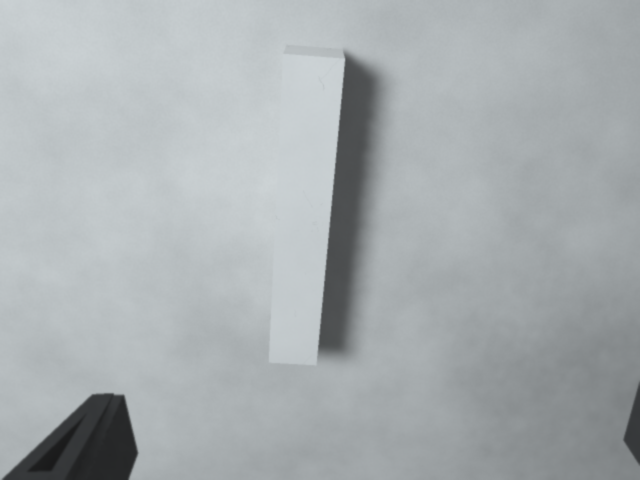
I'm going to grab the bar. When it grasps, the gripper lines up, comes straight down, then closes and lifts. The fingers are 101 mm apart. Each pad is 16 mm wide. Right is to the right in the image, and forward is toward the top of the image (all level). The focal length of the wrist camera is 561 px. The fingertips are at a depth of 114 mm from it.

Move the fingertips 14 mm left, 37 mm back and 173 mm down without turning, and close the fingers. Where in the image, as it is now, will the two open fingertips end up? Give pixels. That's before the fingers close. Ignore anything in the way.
(215, 229) and (413, 222)

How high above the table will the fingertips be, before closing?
18 mm

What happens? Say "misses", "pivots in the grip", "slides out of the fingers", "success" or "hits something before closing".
success

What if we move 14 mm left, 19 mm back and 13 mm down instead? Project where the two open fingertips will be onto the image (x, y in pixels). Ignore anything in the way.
(101, 444) and (526, 432)

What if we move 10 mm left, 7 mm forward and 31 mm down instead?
(124, 310) and (532, 298)
